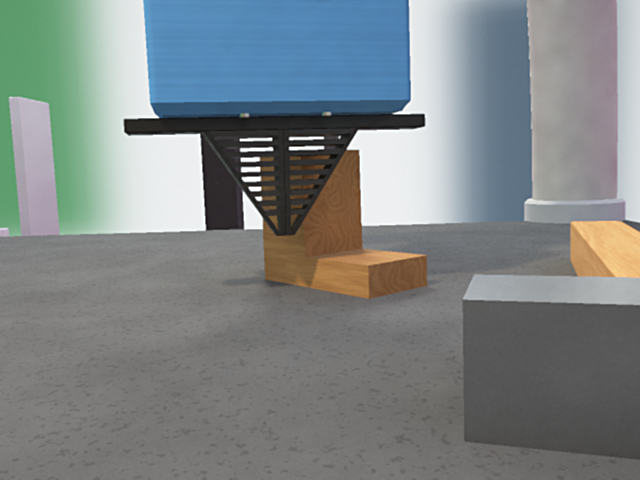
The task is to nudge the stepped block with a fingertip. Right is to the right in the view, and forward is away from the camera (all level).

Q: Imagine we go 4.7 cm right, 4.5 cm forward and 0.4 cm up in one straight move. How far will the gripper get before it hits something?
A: About 0.7 cm
